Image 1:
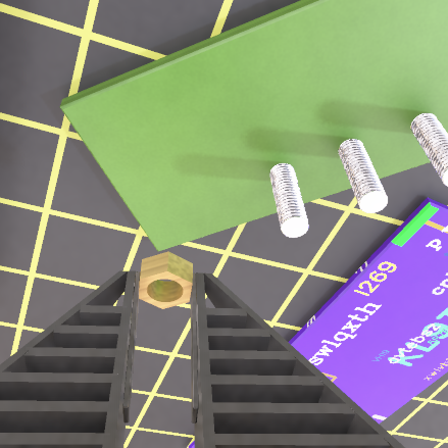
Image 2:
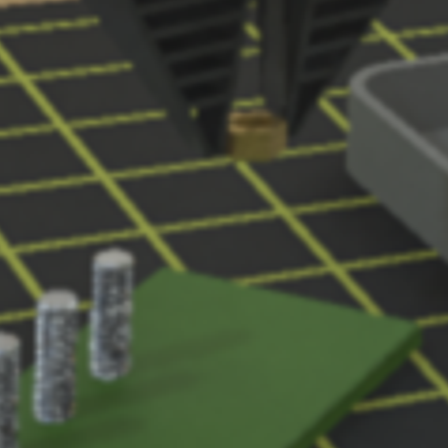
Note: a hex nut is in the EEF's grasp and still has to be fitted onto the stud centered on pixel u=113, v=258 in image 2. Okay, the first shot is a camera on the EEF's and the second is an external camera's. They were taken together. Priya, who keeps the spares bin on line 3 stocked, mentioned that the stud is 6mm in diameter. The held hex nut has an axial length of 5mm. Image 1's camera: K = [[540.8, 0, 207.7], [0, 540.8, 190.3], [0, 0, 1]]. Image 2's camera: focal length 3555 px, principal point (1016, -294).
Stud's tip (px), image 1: (295, 228)
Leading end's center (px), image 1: (166, 269)
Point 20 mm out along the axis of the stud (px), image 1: (312, 303)
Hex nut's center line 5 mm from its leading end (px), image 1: (165, 290)
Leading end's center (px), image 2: (250, 151)
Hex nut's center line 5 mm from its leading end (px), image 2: (251, 122)
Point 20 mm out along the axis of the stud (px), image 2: (117, 140)
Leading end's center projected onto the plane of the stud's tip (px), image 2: (247, 214)
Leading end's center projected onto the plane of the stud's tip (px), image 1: (167, 230)

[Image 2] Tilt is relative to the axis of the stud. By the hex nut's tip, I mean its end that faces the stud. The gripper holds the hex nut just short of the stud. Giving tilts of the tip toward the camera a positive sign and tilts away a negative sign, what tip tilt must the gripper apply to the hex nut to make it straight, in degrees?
-3°

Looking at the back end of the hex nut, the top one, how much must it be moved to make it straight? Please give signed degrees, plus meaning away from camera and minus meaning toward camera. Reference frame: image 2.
-3°

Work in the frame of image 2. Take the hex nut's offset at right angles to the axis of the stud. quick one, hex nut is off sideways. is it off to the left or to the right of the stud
to the right

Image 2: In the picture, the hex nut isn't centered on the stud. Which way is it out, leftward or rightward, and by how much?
Rightward, 20.6 mm

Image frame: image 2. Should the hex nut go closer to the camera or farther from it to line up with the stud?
Closer
